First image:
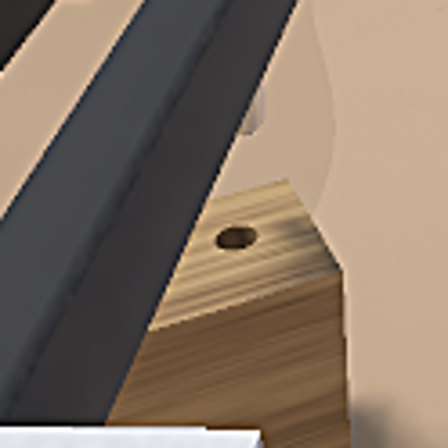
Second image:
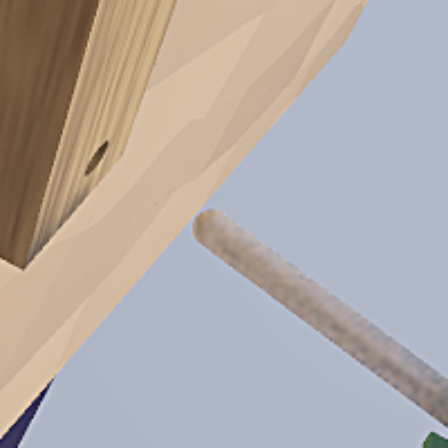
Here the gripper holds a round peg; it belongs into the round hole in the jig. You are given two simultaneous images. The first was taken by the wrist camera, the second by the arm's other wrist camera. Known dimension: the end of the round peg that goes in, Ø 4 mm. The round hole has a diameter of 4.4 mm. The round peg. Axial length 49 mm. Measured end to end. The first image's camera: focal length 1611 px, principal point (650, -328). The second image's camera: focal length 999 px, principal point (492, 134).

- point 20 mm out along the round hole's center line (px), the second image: (267, 253)
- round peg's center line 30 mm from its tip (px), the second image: (423, 385)
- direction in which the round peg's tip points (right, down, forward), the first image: [-0.08, 0.90, 0.44]
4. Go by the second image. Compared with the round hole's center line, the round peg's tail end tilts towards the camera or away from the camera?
towards
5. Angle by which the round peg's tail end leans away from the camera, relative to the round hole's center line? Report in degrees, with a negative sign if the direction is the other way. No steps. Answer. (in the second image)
-8
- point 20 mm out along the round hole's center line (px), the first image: (225, 68)
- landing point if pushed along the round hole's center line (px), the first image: (252, 226)
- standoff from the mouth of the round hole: 12 mm
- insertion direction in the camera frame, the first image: [-0.02, 0.96, 0.27]
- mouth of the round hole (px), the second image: (96, 158)
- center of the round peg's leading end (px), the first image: (246, 130)
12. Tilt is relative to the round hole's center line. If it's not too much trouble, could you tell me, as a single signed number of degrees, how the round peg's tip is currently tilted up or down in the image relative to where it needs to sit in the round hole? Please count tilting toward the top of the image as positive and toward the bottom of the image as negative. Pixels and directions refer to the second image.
+7°
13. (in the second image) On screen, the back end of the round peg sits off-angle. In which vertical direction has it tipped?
Down
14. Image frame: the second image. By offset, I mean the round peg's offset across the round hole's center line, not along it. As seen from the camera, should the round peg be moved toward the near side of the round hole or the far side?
near
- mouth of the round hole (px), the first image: (236, 238)
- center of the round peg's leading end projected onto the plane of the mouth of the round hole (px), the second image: (99, 162)
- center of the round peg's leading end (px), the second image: (197, 217)
